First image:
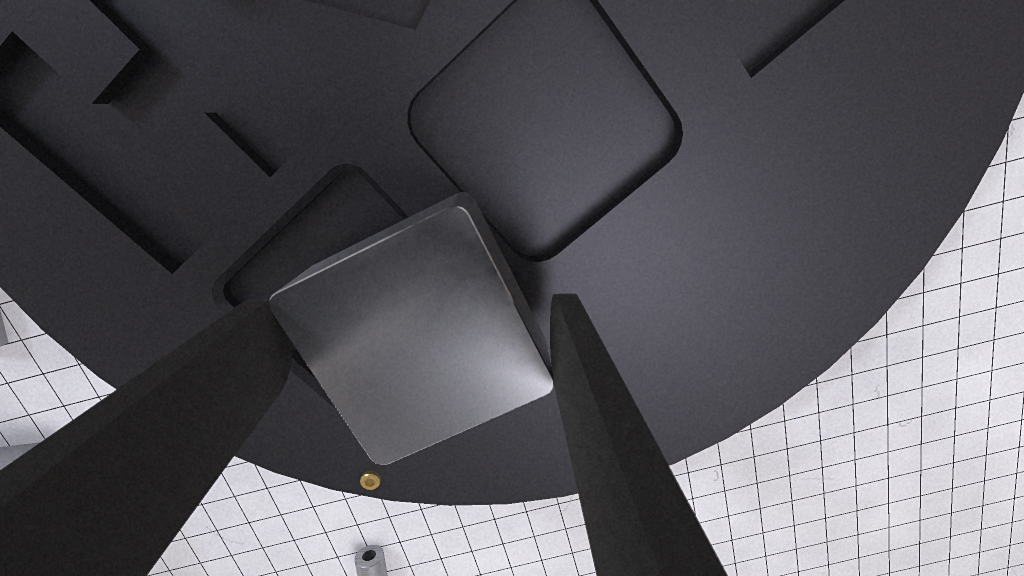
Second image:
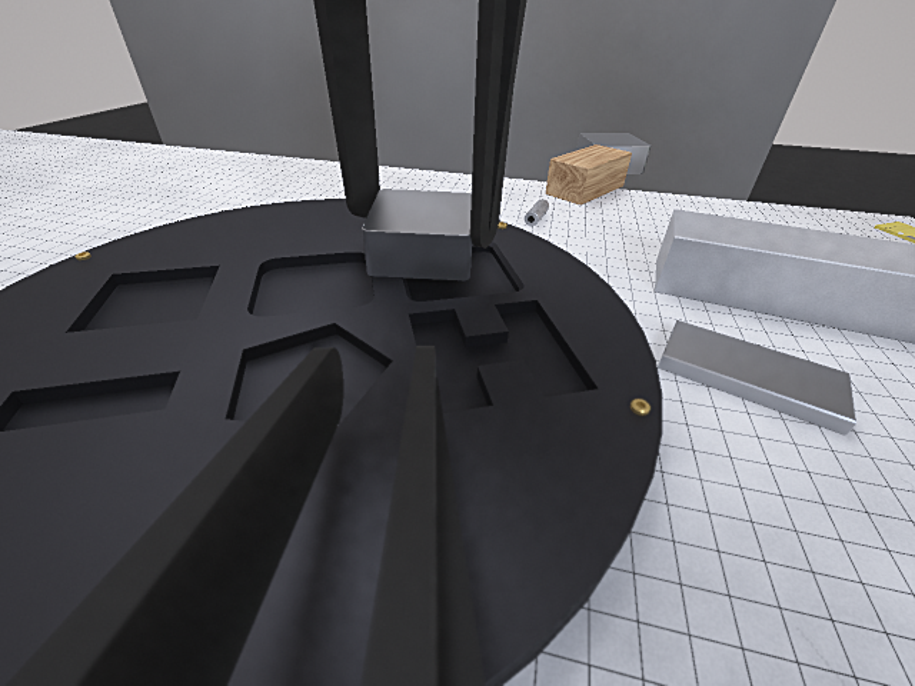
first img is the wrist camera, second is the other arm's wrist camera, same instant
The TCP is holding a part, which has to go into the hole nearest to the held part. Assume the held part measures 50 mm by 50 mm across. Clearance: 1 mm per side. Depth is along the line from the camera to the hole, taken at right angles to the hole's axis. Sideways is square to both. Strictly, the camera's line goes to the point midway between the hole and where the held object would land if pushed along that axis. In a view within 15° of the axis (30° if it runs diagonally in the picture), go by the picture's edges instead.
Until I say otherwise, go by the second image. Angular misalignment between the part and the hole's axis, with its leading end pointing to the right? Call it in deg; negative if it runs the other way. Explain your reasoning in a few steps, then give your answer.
Leading end at [422, 253]
20 mm back along its center line: [422, 217]
If it were straight, that would be at [421, 216]
The difference has a component of 0.5 px to the right
At about 2.03 px/mm, that's 0.5 / 2.03 = 0.2 mm
Its tail end leans asin(0.2 / 20) = 1° that way, so its leading end points to the left
Answer: -1
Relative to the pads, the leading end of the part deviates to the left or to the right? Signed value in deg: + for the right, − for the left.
-1
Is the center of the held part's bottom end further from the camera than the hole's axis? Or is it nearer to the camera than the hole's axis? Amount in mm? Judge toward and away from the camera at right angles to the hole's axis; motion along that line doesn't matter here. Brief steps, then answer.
The second image: leading end at [422, 253], hole at [456, 267]
The first image: leading end at [429, 310], hole at [351, 301]
Let g be the gap along the axis, d the offset away from the second image's camera, and s the offset to the right in the second image
s ≈ -17.1 mm
In the second image it looks 6.8 mm out along the axis: 0.88 g + 0.47 d + 0.02 s = 6.8
In the first image it looks 18.3 mm across the axis (right is positive): 0.92 d - 0.39 s = 18.3
Solving: g = 1.4 mm, d = 12.6 mm
Answer: further, 12.6 mm
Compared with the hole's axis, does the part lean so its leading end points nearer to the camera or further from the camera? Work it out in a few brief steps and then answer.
Leading end at [422, 253]
20 mm back along its center line: [422, 217]
If it were straight, that would be at [421, 216]
The difference has a component of 0.6 px nearer to the camera
At about 0.79 px/mm, that's 0.6 / 0.79 = 0.8 mm
Its tail end leans asin(0.8 / 20) = 2° that way, so its leading end points further from the camera
Answer: further
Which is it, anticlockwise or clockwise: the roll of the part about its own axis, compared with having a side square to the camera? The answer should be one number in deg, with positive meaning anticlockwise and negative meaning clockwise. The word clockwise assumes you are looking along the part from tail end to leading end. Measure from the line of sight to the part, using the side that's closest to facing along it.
-6
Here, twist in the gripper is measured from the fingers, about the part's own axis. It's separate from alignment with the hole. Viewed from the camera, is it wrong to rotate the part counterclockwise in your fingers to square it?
Yes
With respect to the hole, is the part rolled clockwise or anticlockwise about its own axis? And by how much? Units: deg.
clockwise, 15 degrees
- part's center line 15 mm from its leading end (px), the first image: [421, 331]
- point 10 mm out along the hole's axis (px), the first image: [342, 315]
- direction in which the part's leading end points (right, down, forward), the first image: [-0.02, -0.31, 0.95]
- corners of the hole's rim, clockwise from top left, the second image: [398, 248], [491, 241], [522, 288], [412, 300]
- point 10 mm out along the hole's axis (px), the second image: [456, 249]
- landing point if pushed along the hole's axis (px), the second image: [422, 255]
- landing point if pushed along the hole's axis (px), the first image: [430, 309]
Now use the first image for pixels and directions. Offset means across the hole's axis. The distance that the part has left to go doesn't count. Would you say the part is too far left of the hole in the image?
No
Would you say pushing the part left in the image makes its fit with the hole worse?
No
